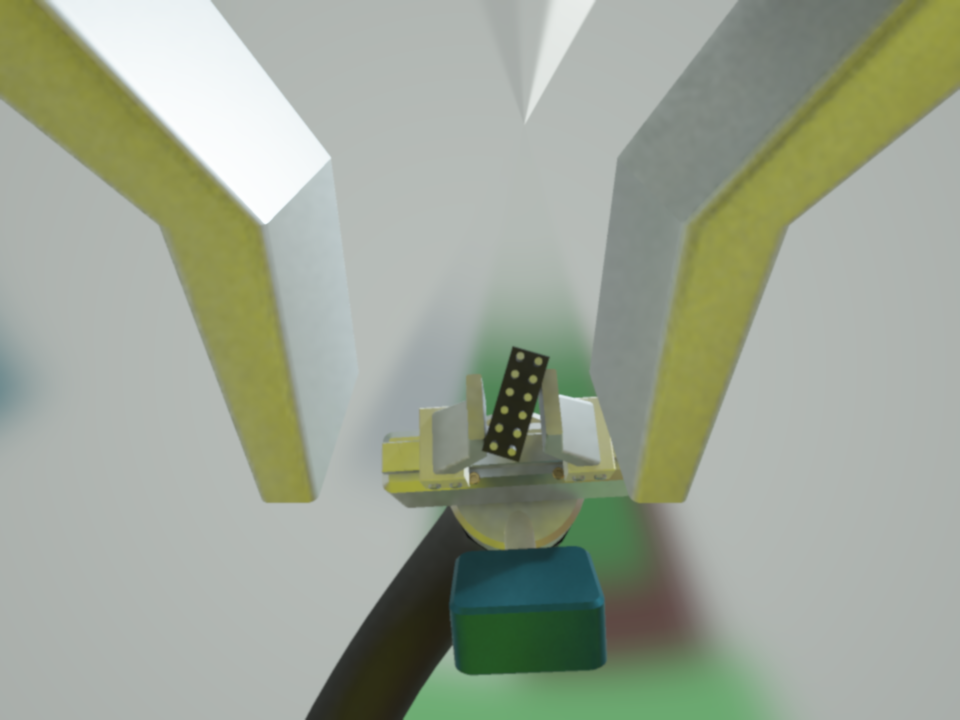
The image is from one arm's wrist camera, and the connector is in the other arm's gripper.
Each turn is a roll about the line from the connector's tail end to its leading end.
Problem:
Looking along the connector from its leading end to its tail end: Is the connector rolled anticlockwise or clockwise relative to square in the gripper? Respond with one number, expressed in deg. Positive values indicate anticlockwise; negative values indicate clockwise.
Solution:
-20
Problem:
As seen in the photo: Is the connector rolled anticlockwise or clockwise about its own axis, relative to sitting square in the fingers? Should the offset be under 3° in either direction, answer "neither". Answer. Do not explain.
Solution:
clockwise
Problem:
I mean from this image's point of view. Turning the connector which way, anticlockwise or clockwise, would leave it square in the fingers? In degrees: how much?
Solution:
anticlockwise, 20°
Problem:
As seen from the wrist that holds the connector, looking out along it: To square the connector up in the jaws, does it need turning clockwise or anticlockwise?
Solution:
clockwise
